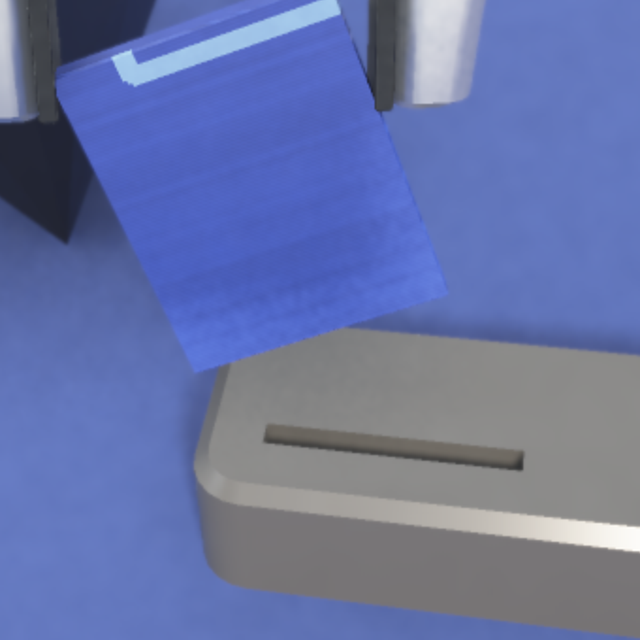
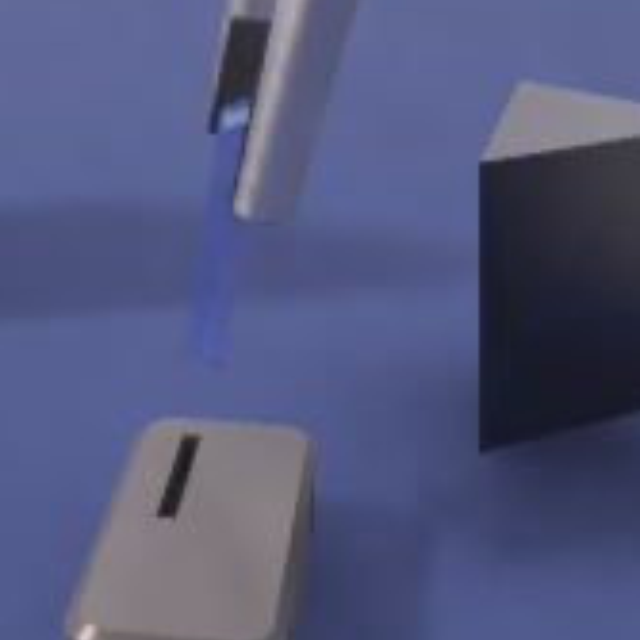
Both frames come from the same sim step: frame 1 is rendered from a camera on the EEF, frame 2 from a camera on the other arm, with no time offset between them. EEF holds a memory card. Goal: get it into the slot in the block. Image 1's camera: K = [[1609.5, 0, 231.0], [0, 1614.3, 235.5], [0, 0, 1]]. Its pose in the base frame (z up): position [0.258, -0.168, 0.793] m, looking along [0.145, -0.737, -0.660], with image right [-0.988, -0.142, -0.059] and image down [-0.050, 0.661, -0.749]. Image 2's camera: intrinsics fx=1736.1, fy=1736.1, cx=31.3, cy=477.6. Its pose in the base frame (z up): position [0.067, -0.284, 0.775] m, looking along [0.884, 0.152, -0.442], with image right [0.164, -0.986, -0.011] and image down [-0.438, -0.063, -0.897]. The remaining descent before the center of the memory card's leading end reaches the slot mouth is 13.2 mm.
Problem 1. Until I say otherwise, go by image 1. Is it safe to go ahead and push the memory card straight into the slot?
No. Tilt the memory card's upper end 18 degrees right and 8 degrees to the near side, pivoting on its leading end. Roll it 13 degrees clockwise, as seen from its upper end. Shift the memory card 7 mm right and 2 mm to the near side. Then slide it straight in.
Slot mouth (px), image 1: x=392, y=446
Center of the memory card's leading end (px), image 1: x=320, y=328
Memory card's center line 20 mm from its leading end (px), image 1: x=240, y=147
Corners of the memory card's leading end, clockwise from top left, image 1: x=196, y=360, x=446, y=282, x=449, y=296, x=196, y=374
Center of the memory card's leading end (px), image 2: x=202, y=358
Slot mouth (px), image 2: x=179, y=474
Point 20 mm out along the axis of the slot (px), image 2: x=184, y=326
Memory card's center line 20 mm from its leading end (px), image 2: x=226, y=200
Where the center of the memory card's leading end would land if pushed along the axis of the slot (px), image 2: x=198, y=452
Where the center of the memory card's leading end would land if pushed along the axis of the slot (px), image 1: x=323, y=427
